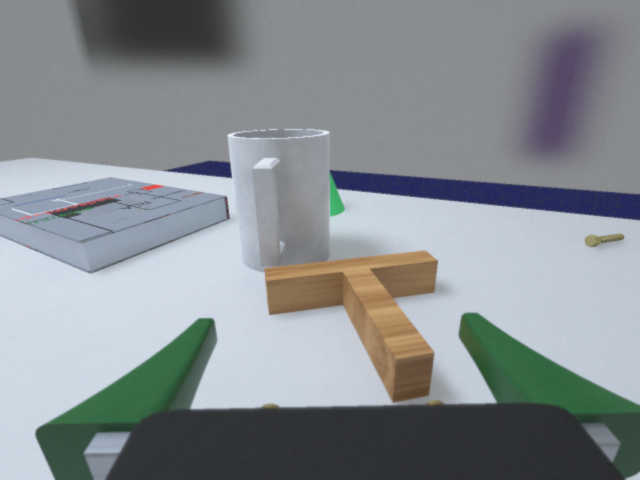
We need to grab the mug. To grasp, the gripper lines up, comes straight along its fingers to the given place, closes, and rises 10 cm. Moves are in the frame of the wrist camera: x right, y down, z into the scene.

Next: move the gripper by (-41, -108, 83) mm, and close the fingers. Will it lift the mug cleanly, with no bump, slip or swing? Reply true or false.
false

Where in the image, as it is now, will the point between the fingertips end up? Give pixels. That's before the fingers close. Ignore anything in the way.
(264, 117)

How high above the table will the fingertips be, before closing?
112 mm

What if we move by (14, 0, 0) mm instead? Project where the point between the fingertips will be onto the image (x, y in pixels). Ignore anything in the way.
(376, 327)

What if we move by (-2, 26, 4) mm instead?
(332, 390)

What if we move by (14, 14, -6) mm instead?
(376, 371)

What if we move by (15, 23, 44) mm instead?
(363, 352)

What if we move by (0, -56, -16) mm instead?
(340, 170)

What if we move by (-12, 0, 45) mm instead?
(309, 305)

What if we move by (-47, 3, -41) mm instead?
(163, 378)
